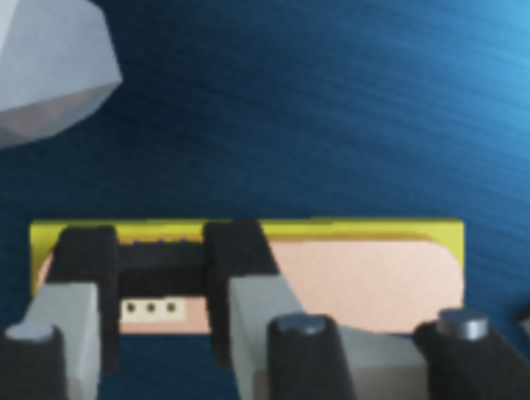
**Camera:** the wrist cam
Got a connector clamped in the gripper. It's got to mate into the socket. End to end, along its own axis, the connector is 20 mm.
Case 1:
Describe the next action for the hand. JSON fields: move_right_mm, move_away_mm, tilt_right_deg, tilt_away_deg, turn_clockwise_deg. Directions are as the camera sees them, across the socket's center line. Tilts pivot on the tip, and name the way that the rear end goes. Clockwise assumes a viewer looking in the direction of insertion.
{"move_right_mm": -1.9, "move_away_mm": 18.9, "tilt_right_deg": 0, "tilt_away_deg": 0, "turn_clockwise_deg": 2}
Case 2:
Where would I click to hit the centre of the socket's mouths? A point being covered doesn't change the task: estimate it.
(150, 308)
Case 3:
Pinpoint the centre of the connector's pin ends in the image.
(160, 243)
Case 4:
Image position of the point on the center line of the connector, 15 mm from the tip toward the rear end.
(161, 272)
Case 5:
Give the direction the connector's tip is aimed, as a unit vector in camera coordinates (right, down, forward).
[0.04, -0.11, 0.99]
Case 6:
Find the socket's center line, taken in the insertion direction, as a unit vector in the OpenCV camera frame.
[0.04, -0.11, 0.99]
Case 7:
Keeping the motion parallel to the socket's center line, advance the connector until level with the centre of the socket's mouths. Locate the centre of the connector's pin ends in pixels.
(158, 201)
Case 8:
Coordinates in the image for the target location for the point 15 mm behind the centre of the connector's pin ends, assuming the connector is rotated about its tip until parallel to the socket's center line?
(161, 272)
